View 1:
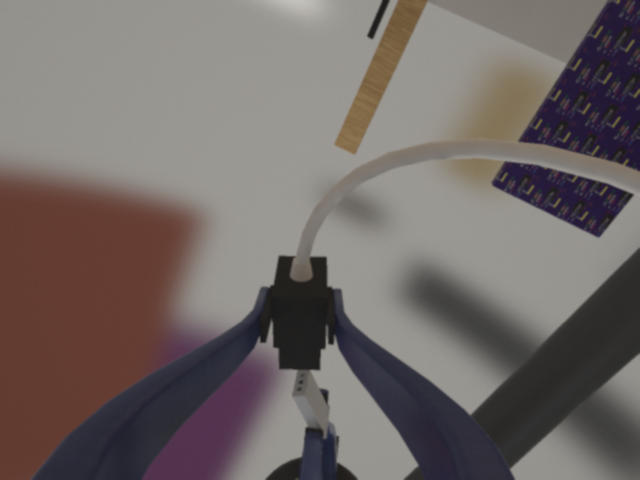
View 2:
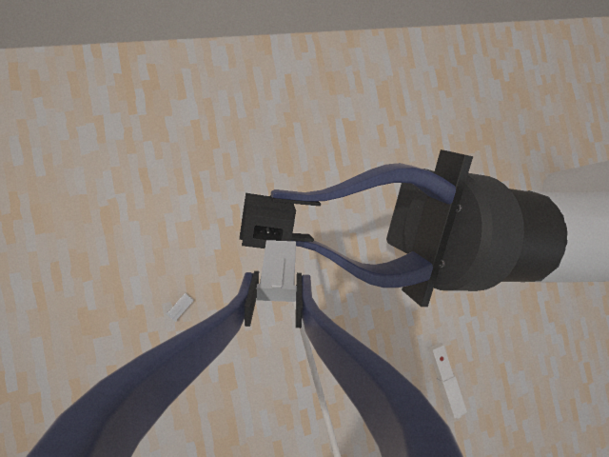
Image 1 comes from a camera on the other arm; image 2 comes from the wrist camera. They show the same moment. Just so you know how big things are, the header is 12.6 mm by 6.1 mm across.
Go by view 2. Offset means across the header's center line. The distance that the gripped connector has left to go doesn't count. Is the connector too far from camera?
Yes
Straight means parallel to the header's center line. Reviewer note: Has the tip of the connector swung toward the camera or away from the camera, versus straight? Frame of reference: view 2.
The tip has swung 17° toward the camera.
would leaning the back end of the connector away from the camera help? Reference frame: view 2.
no
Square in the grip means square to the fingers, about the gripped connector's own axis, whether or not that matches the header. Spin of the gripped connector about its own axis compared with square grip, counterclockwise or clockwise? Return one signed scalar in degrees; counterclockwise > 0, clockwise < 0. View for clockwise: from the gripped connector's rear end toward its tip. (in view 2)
0
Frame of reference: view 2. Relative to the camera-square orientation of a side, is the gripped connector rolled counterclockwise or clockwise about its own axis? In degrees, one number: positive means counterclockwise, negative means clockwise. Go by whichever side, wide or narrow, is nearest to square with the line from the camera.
3
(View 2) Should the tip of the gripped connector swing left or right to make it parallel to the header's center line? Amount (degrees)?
Left, 8 degrees
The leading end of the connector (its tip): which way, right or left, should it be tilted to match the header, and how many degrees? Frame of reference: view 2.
Left, 8°
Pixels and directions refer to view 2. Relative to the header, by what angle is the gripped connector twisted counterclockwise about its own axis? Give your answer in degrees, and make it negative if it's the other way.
8
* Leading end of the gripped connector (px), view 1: (300, 382)
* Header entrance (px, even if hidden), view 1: (301, 348)
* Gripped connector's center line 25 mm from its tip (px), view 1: (319, 419)
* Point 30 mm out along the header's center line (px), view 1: (300, 401)
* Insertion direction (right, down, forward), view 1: [0.03, -0.88, -0.48]
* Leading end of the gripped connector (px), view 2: (281, 245)
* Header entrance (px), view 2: (268, 233)
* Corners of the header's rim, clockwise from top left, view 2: (254, 225), (283, 229), (281, 242), (252, 238)
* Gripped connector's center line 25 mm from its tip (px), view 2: (276, 289)
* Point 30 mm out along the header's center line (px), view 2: (269, 260)
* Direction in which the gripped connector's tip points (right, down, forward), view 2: [0.01, -0.56, 0.83]
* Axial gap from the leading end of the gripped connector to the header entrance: 12 mm
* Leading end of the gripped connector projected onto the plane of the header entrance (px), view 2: (279, 235)
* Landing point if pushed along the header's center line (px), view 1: (301, 358)
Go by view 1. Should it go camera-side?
No.
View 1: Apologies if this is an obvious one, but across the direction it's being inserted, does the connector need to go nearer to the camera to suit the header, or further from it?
further
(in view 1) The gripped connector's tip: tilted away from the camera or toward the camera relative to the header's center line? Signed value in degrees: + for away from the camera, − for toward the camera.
-3
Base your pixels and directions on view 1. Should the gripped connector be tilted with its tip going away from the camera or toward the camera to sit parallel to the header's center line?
Away
